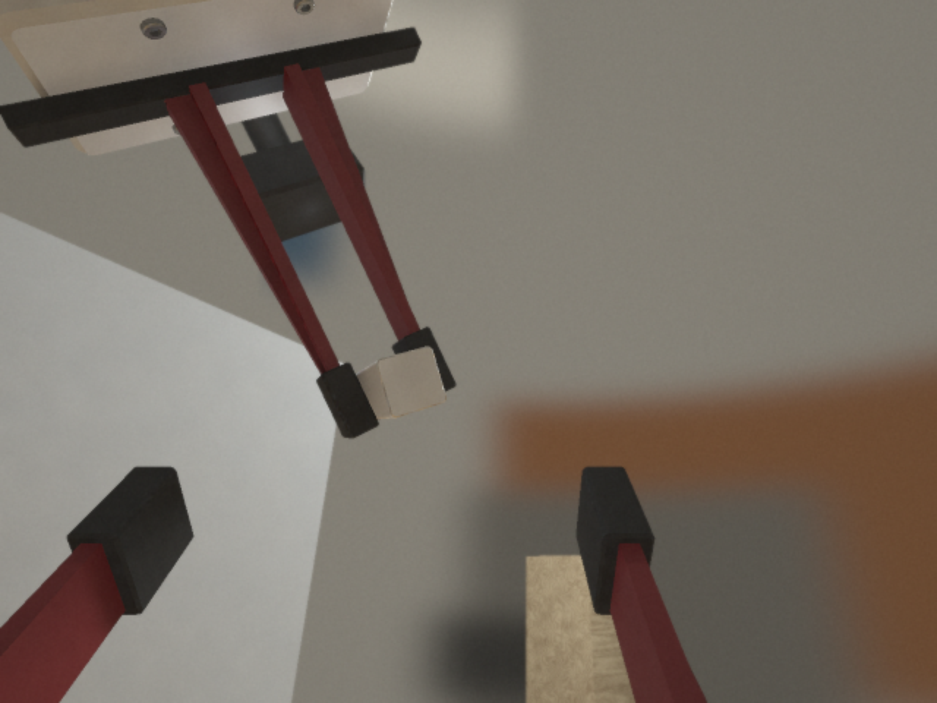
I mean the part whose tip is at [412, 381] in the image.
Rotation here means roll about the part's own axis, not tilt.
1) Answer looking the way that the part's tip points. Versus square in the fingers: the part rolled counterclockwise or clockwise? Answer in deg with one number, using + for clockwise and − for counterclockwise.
-9

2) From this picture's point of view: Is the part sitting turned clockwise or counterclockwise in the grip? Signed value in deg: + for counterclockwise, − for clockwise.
-9

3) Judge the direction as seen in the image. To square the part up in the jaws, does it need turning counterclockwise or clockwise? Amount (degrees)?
Counterclockwise, 9°
